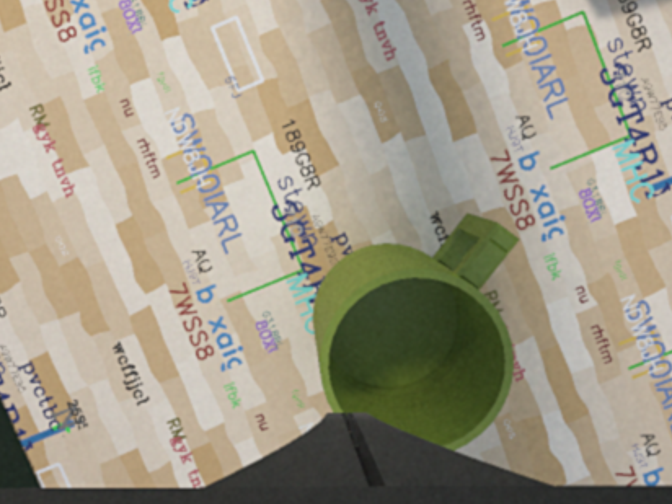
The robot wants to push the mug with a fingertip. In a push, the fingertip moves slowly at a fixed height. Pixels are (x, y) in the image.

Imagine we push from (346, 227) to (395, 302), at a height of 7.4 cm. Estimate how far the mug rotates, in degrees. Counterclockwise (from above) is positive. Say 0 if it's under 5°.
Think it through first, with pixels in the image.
In the image, it goes mostly down.
The center of mass is at (405, 324). Projected to the push's height, it's at (420, 346).
The push's line passes through the center of mass.
Pushing down, through the center of mass, slides it with almost no turn.
Answer: 0
